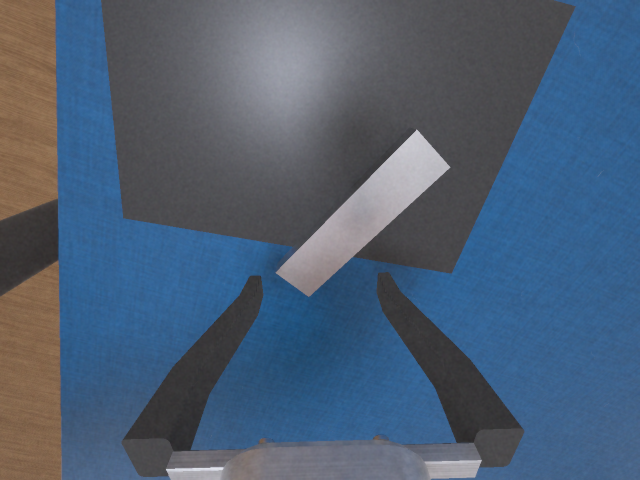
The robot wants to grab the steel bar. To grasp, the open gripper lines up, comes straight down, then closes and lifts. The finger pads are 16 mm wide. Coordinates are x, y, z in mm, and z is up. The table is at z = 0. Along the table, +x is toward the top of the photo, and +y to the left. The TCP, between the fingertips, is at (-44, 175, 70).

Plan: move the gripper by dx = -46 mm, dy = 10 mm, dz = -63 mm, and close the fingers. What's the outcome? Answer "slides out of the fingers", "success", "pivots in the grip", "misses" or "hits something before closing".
slides out of the fingers

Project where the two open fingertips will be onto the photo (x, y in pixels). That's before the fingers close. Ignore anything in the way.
(267, 287) and (348, 285)

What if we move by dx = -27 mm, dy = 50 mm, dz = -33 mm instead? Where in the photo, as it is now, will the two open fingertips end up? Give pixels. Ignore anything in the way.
(209, 291) and (303, 288)

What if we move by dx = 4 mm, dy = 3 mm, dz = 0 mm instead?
(256, 280) and (372, 277)
